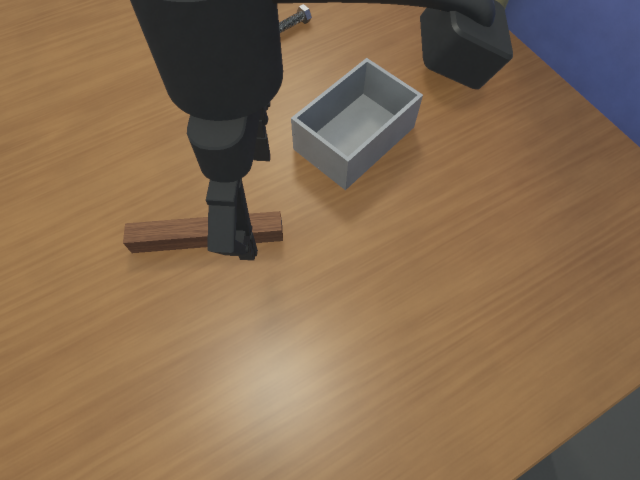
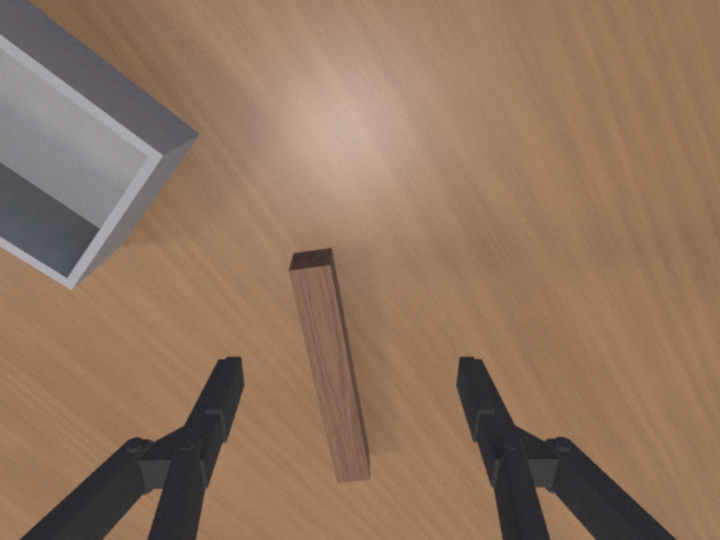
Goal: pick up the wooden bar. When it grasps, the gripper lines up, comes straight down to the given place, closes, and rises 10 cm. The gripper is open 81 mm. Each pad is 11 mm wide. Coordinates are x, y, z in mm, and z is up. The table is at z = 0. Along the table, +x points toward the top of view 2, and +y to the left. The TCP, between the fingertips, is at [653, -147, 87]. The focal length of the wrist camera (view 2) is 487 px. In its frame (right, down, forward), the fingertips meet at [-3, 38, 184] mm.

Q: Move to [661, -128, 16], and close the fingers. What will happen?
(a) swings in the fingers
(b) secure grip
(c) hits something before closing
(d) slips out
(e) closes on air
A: b

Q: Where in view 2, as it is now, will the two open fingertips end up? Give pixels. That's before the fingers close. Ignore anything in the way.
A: [232, 272] and [393, 272]

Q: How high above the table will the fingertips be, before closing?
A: 16 mm

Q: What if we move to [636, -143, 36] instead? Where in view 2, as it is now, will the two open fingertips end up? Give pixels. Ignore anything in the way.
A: [259, 335] and [425, 335]

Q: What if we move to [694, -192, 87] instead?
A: [362, 270] and [597, 271]

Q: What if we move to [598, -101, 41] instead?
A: [181, 405] and [341, 405]

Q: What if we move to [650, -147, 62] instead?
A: [255, 342] and [445, 342]
